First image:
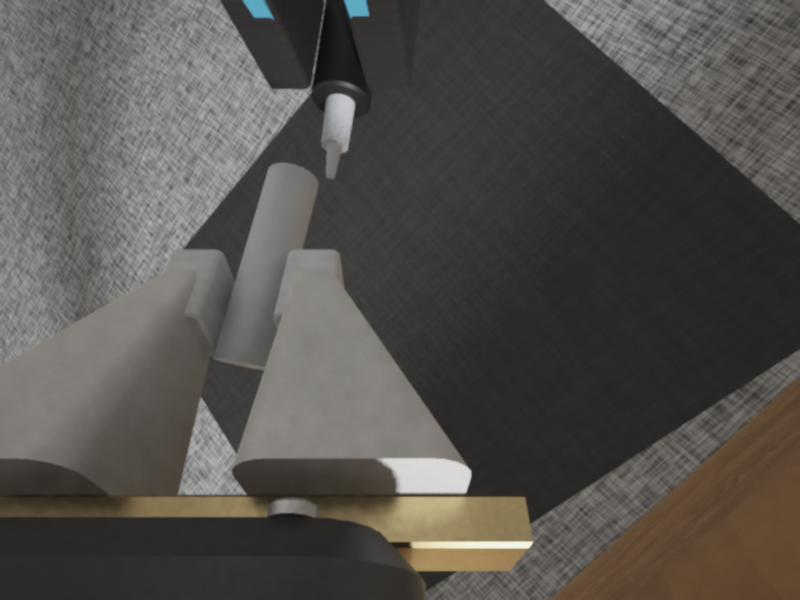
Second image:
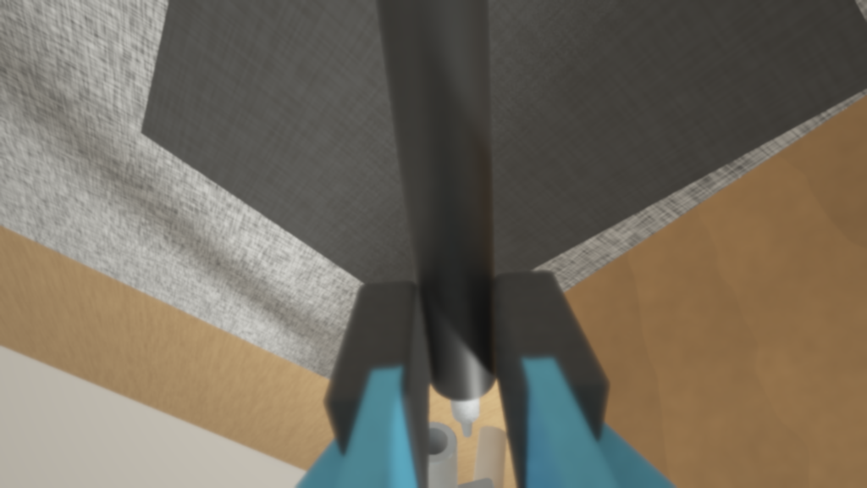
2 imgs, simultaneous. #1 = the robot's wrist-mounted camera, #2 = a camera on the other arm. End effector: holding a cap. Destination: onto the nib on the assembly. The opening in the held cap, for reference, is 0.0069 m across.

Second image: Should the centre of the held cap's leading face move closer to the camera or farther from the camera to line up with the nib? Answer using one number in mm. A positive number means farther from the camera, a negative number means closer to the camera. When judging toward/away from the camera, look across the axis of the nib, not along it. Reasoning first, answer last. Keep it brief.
The second image: leading end at (432, 440), nib at (467, 433)
The first image: leading end at (294, 176), nib at (330, 176)
Let g be the gap along the axis, d the offset away from the second image's camera, and s the offset to the right in the second image
s ≈ -7.8 mm
In the second image it looks 1.1 mm out along the axis: 0.58 g - 0.82 d - 0.06 s = 1.1
In the first image it looks 1.4 mm out along the axis: 0.9 g + 0.41 d - 0.11 s = 1.4
Solving: g = 0.7 mm, d = -0.3 mm
Answer: 0.3
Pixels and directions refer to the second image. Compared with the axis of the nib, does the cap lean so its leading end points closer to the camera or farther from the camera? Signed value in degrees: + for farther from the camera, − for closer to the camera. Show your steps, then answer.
Leading end at (432, 440)
10 mm back along its center line: (433, 472)
If it were straight, that would be at (436, 468)
The difference has a component of 3.6 px closer to the camera
At about 4.31 px/mm, that's 3.6 / 4.31 = 0.8 mm
Its back end leans asin(0.8 / 10) = 5° that way, so its leading end points farther from the camera
Answer: 5
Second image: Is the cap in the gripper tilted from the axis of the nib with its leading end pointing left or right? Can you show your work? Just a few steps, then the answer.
Leading end at (432, 440)
10 mm back along its center line: (433, 472)
If it were straight, that would be at (436, 468)
The difference has a component of 3.2 px left
At about 4.36 px/mm, that's 3.2 / 4.36 = 0.7 mm
Its back end leans asin(0.7 / 10) = 4° that way, so its leading end points right
Answer: right
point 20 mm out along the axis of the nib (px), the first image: (317, 266)
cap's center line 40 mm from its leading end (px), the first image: (243, 359)
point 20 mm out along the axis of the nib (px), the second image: (471, 486)
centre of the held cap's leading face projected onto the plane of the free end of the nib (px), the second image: (432, 438)
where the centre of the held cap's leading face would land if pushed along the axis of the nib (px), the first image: (294, 173)
